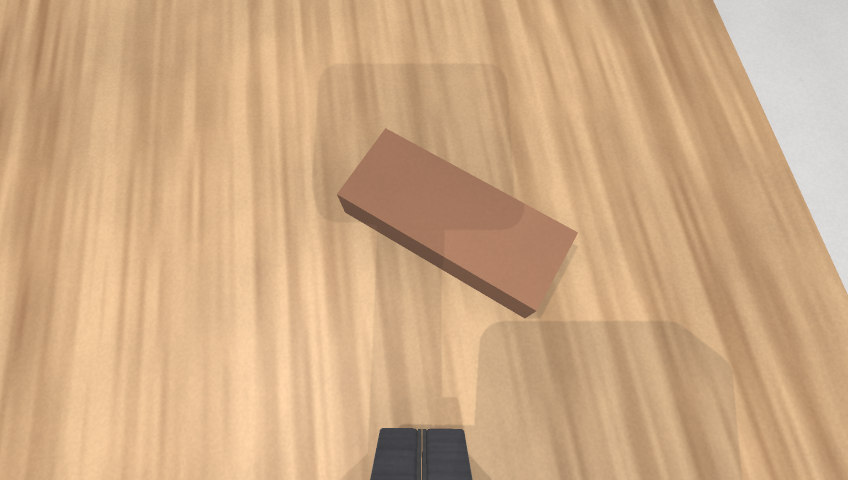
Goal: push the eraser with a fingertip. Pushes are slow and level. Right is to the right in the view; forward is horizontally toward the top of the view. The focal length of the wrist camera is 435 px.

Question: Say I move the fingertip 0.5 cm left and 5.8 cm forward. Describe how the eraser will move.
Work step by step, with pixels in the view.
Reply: The push goes from (421, 449) to (403, 202).
In the view, it goes mostly up.
The center of mass is at (454, 221).
The push's line passes left of the center of mass.
Pushing up, left of the center of mass, turns it clockwise.
Answer: It slides, and turns clockwise by about 25° (seen from above).

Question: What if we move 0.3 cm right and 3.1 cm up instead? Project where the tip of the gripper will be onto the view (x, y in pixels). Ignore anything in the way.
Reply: (438, 478)
